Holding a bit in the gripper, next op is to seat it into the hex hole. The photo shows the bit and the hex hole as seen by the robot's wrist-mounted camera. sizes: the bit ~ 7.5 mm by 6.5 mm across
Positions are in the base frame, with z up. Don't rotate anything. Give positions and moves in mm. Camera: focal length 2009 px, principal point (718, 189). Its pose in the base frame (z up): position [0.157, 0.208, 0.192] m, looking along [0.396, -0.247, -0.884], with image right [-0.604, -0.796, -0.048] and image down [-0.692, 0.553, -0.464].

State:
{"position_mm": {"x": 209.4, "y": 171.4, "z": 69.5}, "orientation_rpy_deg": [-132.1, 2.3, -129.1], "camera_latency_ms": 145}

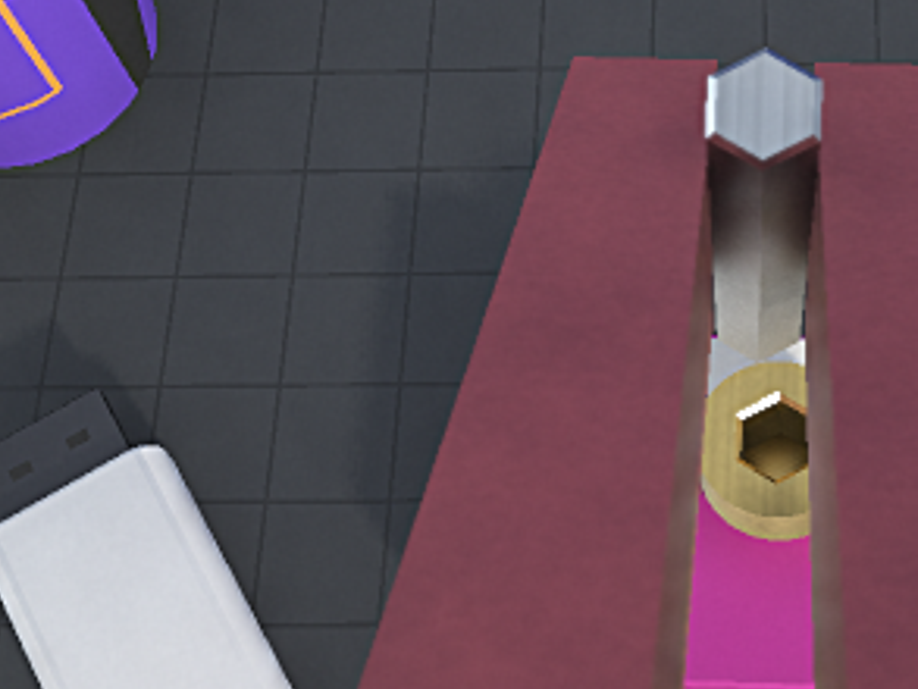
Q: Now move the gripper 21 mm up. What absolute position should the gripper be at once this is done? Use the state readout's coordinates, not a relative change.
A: {"x": 209.4, "y": 171.4, "z": 90.5}
